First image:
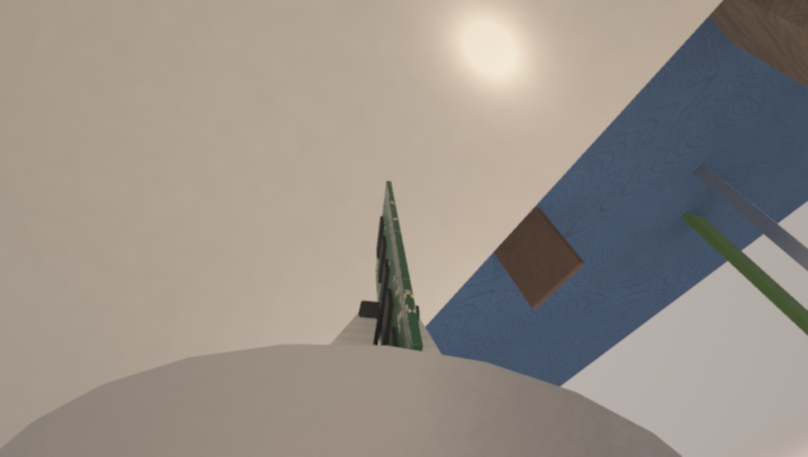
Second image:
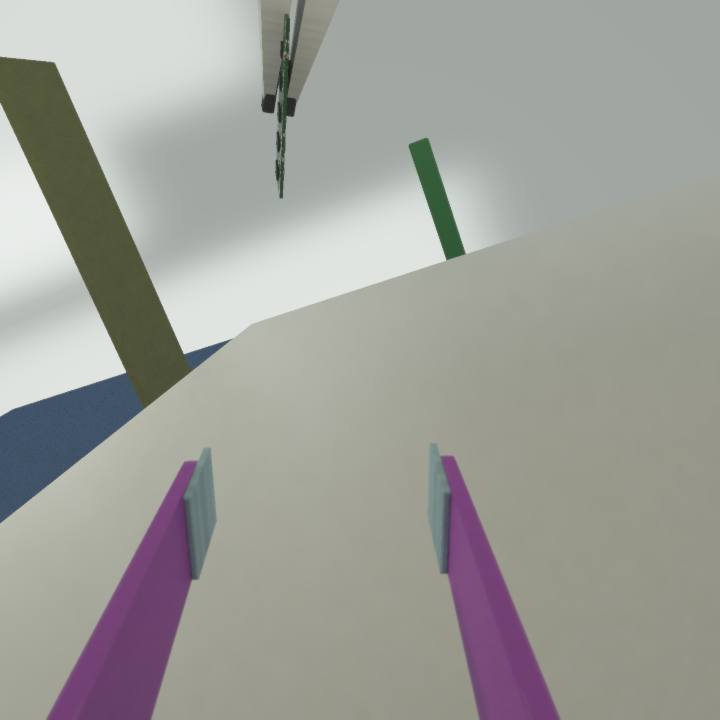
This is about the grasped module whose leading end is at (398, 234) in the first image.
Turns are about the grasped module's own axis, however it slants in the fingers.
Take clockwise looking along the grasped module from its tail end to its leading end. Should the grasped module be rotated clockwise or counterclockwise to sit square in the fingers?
counterclockwise
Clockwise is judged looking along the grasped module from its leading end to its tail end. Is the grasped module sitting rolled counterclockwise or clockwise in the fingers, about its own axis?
counterclockwise
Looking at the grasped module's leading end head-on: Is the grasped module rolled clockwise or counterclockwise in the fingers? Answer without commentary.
counterclockwise
